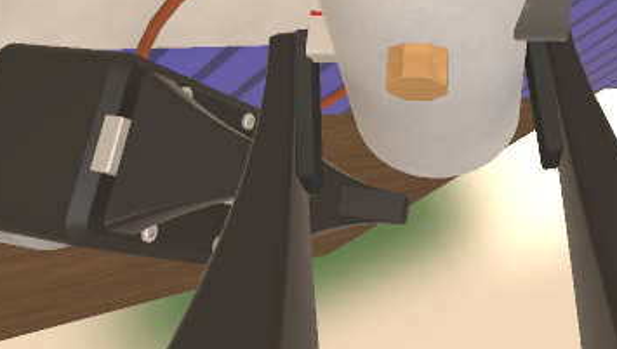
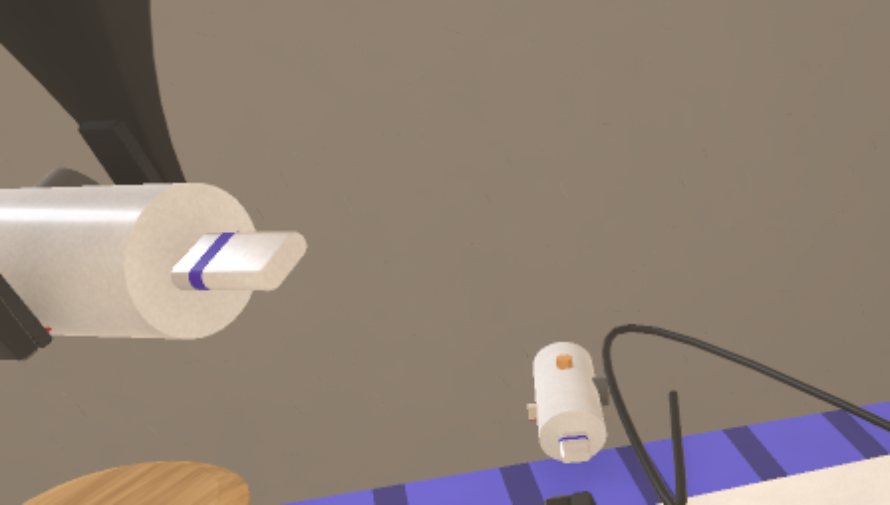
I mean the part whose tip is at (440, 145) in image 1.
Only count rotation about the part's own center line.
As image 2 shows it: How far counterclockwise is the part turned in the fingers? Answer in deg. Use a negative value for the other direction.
7.6
